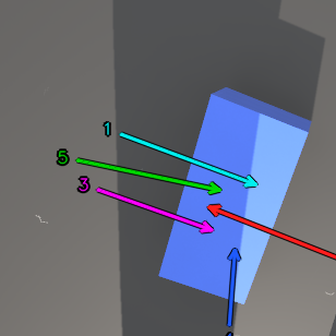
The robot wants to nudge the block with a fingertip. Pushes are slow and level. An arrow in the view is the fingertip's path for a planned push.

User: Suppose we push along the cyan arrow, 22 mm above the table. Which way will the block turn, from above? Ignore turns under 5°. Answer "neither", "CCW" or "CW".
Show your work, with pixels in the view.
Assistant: The push goes from (121, 134) to (255, 184).
In the view, it goes mostly right.
The center of mass is at (235, 198). Projected to the push's height, it's at (231, 204).
The push's line passes above the center of mass.
Pushing right, above the center of mass, turns it clockwise.
Answer: CW
